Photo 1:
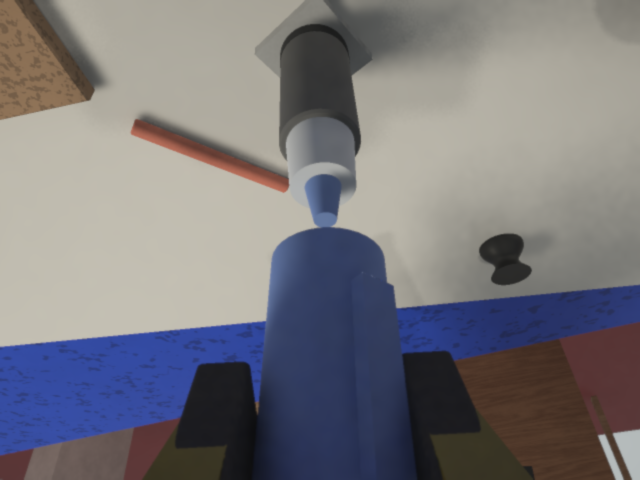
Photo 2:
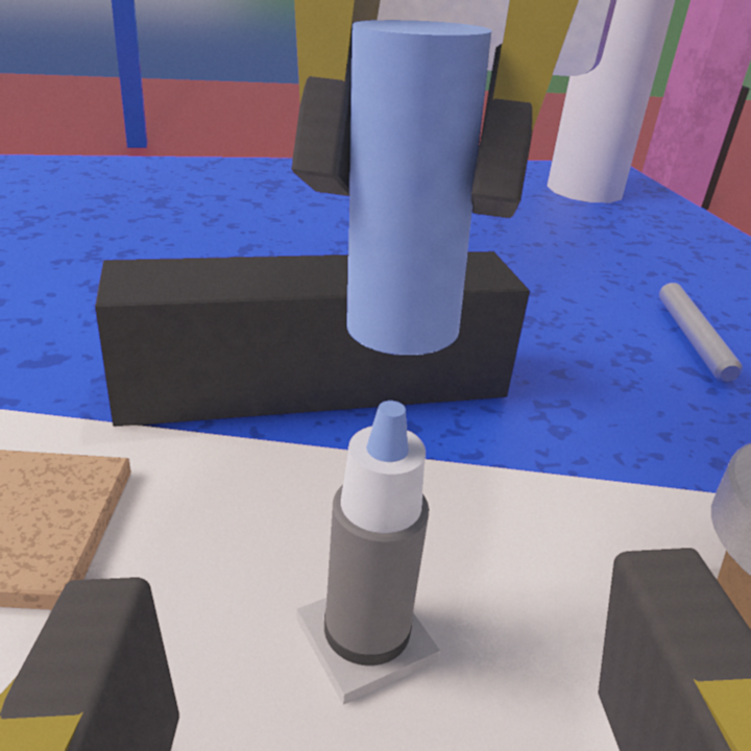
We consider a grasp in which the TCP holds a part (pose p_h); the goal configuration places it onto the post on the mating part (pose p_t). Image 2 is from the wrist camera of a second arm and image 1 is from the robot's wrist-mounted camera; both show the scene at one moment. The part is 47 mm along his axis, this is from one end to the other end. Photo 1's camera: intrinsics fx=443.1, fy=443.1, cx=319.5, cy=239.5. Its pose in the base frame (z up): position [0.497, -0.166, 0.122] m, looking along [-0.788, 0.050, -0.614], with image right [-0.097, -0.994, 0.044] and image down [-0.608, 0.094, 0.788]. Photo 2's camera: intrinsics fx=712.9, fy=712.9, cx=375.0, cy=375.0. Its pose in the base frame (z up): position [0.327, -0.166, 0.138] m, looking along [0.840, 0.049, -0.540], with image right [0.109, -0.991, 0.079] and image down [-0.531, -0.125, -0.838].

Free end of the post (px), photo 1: (325, 220)
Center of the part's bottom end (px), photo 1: (328, 262)
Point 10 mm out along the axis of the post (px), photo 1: (328, 261)
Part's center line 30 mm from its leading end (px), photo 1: (329, 451)
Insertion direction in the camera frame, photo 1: [-0.04, -0.79, 0.61]
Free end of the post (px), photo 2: (392, 408)
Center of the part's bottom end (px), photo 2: (402, 328)
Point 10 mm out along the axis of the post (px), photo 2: (397, 360)
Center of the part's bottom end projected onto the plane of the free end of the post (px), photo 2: (395, 393)
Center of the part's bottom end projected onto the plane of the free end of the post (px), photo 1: (324, 203)

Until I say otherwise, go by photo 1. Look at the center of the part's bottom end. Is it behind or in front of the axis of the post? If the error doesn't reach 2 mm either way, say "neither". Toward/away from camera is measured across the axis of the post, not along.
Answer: In front

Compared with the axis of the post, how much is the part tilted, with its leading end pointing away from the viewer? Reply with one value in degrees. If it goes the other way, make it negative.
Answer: +1.2

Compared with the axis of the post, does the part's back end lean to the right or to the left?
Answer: Left

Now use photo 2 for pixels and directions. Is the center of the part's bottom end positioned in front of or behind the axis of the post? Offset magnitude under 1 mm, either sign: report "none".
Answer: Behind

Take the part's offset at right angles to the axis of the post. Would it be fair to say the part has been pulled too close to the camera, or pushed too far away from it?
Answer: pushed
